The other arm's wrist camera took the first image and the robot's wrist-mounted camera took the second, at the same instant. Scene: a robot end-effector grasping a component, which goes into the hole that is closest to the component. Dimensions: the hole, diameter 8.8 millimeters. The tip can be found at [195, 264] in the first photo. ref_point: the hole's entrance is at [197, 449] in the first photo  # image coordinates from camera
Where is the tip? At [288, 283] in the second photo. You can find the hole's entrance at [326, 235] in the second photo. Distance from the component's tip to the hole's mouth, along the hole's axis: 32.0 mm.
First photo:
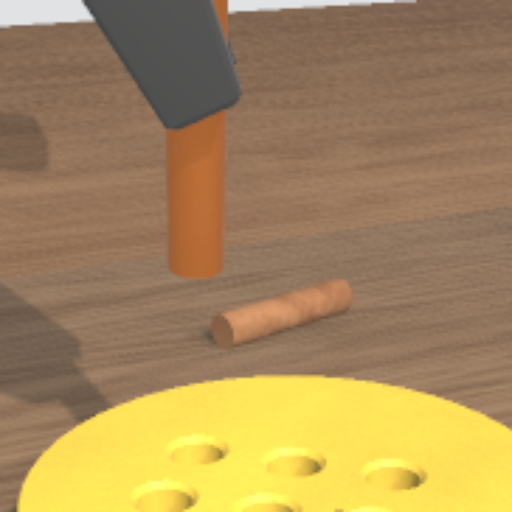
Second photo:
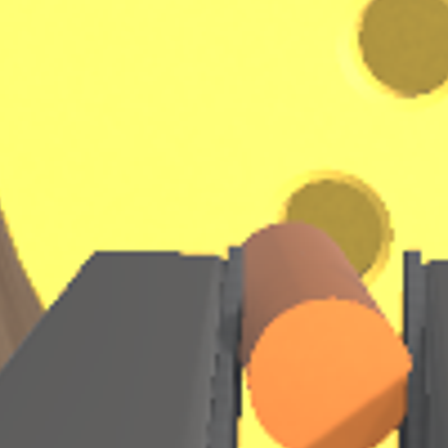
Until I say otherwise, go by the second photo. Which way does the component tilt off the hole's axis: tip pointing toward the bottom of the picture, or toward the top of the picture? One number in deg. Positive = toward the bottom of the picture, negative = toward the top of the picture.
1

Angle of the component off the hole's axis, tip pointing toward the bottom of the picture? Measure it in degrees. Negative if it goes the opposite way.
1

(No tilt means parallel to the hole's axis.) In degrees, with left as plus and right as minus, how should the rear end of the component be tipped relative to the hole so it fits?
+11°

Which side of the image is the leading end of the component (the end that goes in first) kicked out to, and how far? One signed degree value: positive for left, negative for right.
11°

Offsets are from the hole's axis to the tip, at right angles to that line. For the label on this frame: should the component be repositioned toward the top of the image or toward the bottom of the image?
Bottom

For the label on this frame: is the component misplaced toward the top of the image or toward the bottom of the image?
Top
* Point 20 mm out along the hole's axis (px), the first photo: [192, 336]
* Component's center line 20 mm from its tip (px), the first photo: [195, 136]
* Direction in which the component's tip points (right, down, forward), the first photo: [-0.06, 0.73, 0.68]
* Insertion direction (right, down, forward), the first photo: [-0.01, 0.85, 0.53]
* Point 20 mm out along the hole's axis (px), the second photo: [293, 270]
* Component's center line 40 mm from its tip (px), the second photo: [329, 380]
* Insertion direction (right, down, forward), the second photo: [0.19, -0.16, 0.97]
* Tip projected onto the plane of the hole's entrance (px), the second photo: [342, 225]
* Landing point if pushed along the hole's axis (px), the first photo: [202, 453]
